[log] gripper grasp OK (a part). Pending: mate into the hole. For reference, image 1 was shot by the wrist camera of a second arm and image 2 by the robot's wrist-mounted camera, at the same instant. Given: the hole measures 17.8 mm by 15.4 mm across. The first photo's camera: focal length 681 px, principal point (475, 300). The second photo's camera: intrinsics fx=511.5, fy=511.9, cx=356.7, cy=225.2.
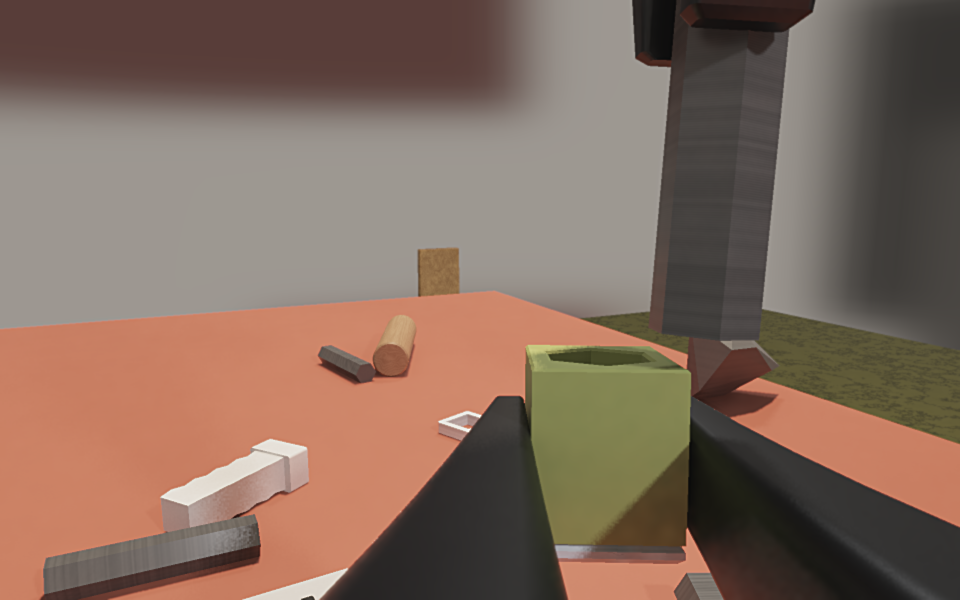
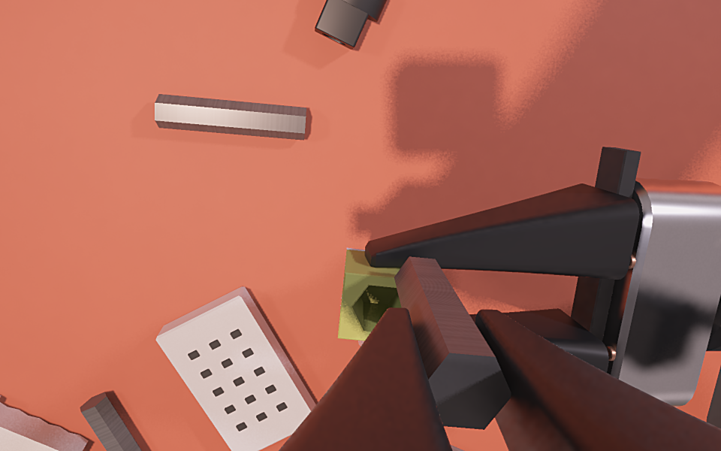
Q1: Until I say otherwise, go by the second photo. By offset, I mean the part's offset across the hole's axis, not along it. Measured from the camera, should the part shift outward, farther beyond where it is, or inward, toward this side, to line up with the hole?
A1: Outward
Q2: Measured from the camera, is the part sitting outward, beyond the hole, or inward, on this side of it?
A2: Inward
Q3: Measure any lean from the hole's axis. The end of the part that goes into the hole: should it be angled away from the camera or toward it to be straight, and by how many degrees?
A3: Toward the camera, 3°
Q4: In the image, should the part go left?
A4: Yes
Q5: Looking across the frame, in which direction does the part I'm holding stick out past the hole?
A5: To the right.
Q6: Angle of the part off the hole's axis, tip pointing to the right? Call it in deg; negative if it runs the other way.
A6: -1
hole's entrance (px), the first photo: (598, 356)
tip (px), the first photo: (701, 333)
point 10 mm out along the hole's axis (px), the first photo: (599, 292)
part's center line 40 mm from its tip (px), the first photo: (727, 45)
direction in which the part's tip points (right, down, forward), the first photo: [-0.07, 1.00, 0.07]
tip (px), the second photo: (419, 279)
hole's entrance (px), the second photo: (380, 310)
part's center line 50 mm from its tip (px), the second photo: (449, 350)
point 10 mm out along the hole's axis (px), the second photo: (381, 324)
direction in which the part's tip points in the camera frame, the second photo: [0.00, -0.18, 0.98]
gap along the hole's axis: 0.49 cm
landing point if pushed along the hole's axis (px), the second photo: (417, 274)
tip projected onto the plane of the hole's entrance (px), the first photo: (700, 367)
